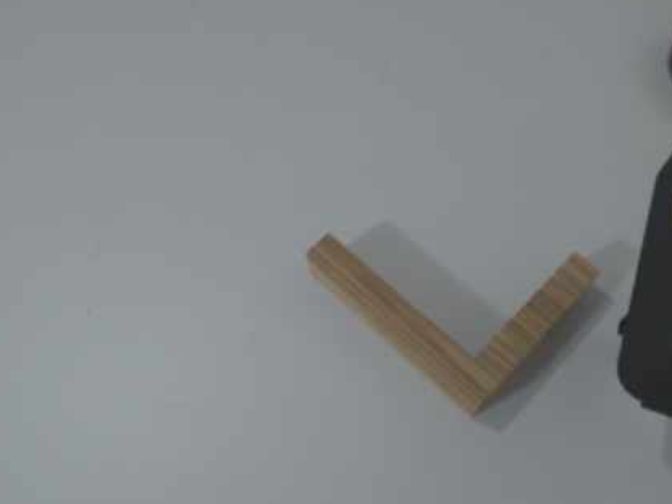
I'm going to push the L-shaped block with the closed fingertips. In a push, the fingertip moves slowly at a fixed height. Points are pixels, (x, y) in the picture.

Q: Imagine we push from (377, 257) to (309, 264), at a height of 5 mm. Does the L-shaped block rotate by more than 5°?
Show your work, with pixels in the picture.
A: In the picture, it goes mostly left.
The center of mass is at (453, 323). Projected to the push's height, it's at (451, 329).
The push's line passes above the center of mass.
Pushing left, above the center of mass, turns it counterclockwise.
Answer: Yes
